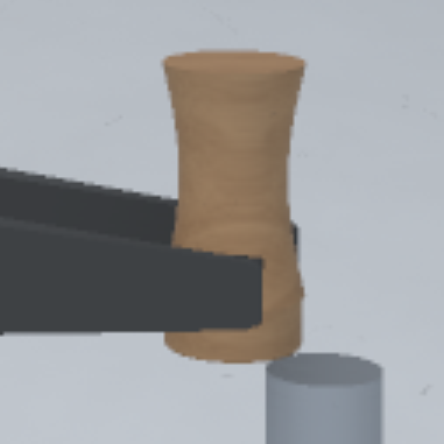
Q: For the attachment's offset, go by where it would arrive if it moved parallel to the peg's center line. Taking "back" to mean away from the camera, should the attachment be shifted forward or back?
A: forward

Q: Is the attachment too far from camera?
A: Yes

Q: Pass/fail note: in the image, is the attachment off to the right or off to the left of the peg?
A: Off to the left

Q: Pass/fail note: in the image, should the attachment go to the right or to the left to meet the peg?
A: To the right

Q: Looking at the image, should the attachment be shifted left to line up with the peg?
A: No
